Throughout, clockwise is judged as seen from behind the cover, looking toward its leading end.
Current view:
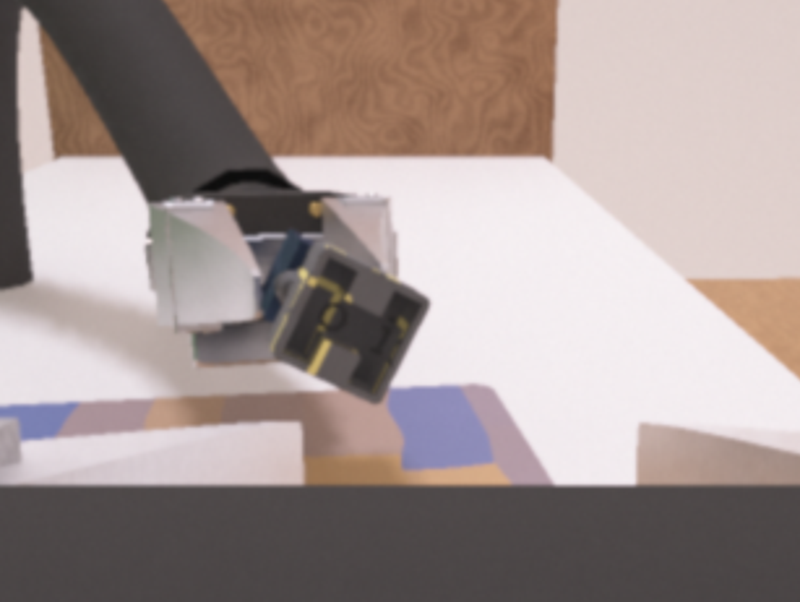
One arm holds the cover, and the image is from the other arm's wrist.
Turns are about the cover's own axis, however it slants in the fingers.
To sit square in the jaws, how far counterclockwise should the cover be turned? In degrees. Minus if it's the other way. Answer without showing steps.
-29
